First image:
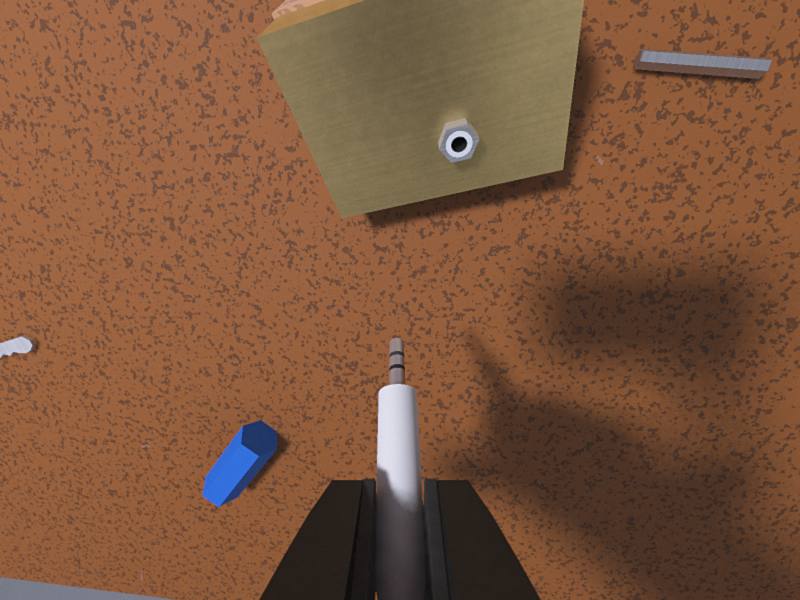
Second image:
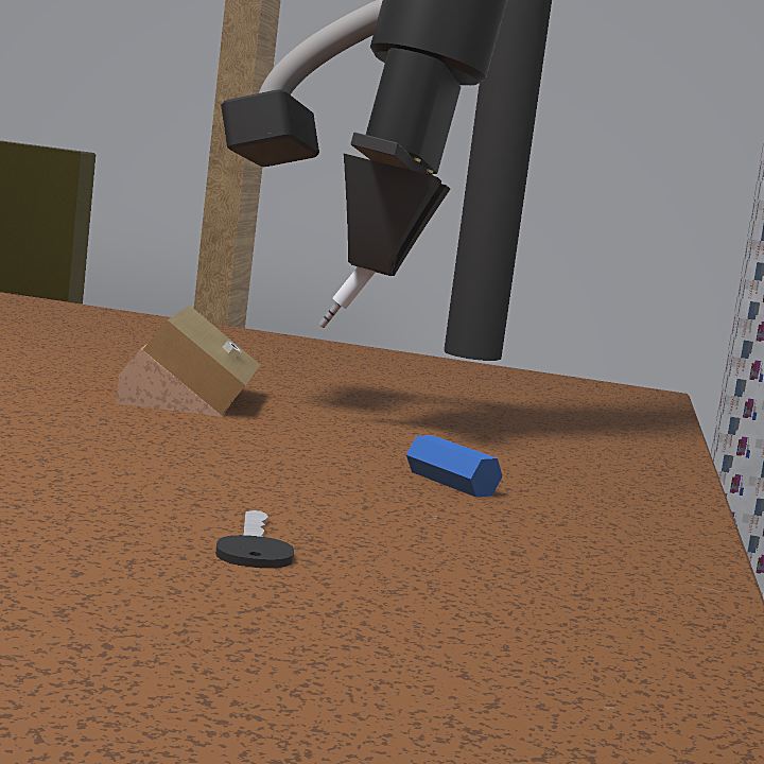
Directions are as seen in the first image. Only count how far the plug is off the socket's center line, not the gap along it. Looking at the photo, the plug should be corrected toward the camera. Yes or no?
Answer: Yes
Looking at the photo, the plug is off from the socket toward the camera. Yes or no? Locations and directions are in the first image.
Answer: No
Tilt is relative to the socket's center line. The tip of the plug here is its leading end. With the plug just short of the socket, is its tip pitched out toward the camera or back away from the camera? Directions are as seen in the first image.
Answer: Back away from the camera
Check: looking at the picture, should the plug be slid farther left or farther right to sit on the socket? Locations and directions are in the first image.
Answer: Farther right
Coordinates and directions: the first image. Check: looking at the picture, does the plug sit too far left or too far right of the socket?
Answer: Too far left
